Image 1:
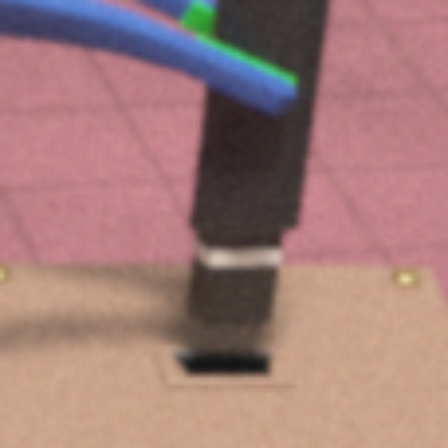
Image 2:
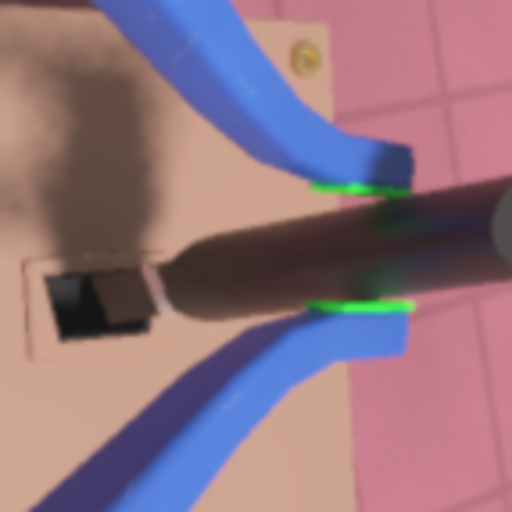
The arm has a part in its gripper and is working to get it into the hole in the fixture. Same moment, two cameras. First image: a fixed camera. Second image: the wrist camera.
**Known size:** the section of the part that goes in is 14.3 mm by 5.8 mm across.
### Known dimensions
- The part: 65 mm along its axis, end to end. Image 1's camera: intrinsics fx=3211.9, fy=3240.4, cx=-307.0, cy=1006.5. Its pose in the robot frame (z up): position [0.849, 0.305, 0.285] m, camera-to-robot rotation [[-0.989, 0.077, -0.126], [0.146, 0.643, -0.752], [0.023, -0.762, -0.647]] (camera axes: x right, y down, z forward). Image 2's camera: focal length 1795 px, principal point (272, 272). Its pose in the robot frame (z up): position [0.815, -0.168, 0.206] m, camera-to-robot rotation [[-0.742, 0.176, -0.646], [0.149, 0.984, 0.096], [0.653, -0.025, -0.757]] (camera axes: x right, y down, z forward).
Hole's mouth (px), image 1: (224, 363)
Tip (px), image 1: (232, 318)
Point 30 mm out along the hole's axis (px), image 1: (249, 192)
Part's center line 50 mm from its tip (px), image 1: (271, 11)
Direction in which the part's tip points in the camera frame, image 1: [-0.02, 0.81, 0.58]
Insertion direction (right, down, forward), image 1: [-0.02, 0.76, 0.65]
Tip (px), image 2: (141, 290)
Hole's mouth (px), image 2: (103, 304)
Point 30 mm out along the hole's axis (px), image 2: (262, 301)
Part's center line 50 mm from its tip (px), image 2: (442, 239)
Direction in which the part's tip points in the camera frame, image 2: [-0.65, 0.11, 0.75]
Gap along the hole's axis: 7.3 mm
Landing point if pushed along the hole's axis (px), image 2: (106, 291)
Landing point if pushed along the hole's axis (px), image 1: (226, 358)
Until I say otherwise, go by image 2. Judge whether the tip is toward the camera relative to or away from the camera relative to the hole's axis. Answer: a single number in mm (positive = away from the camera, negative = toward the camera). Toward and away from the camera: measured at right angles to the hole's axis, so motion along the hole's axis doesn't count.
0.5
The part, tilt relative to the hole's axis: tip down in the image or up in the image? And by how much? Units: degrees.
Down, 4.8°
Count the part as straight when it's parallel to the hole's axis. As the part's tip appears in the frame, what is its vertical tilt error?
Tip tilted down
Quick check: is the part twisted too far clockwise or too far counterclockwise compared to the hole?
counterclockwise
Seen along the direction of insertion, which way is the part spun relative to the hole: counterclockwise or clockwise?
It's spun counterclockwise.
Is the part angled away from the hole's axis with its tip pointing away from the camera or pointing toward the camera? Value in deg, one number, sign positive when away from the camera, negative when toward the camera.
0.0
